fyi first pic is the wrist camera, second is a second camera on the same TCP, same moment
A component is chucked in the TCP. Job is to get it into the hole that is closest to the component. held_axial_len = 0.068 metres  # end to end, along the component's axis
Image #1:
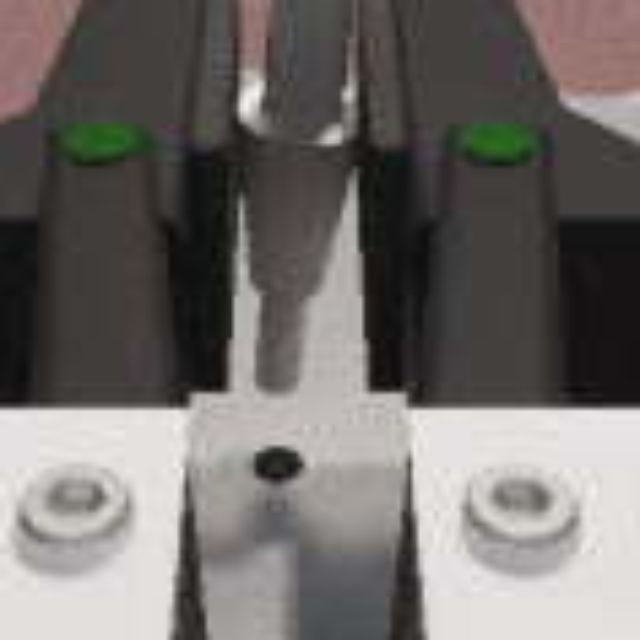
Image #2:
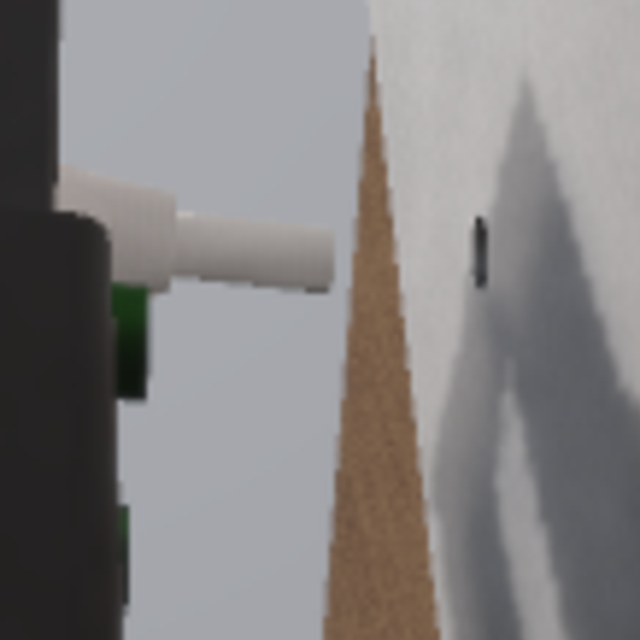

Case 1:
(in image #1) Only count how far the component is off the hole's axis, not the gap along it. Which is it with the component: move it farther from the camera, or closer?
Move it farther from the camera, 1 mm.
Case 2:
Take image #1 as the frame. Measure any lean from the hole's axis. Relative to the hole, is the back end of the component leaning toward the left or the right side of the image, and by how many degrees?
Toward the right side, 5 degrees
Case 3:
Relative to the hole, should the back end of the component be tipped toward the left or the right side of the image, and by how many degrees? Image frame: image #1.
Toward the left side, 5 degrees
